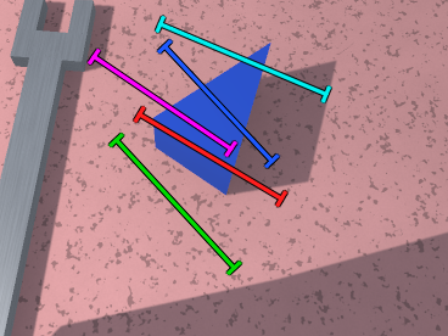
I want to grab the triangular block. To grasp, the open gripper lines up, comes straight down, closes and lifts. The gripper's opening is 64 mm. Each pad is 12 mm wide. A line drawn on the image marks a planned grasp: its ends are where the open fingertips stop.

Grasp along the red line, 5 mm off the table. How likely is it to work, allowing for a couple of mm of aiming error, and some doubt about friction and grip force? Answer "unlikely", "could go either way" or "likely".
likely
